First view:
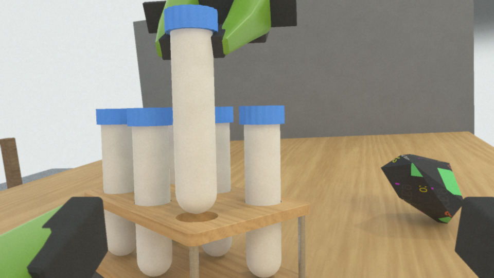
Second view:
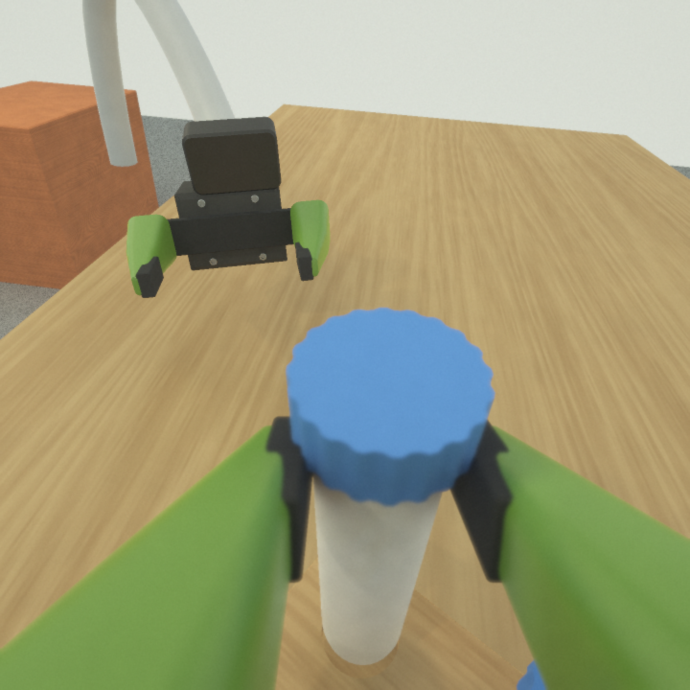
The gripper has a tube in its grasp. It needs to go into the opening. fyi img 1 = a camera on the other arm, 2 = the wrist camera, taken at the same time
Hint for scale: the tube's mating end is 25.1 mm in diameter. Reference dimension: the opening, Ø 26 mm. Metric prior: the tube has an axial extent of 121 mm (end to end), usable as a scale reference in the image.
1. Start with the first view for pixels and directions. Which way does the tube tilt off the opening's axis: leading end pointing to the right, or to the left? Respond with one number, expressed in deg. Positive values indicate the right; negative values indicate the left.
0
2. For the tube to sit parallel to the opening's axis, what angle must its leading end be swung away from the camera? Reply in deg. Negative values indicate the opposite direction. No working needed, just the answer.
0
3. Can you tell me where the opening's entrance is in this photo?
(197, 216)
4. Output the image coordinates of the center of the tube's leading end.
(197, 212)
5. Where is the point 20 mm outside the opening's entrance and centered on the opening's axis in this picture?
(196, 184)
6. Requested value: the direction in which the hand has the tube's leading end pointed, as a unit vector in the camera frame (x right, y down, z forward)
[0.02, 1.00, 0.07]
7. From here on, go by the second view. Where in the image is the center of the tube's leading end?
(360, 629)
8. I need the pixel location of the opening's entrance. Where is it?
(360, 631)
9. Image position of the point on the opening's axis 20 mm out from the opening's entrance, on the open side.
(362, 610)
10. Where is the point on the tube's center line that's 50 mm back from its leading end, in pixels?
(367, 565)
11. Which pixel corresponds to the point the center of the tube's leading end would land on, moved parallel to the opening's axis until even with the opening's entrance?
(360, 631)
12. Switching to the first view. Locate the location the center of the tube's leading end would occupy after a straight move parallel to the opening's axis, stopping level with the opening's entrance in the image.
(197, 216)
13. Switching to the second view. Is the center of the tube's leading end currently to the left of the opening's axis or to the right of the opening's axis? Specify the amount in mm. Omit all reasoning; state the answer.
0.0 mm
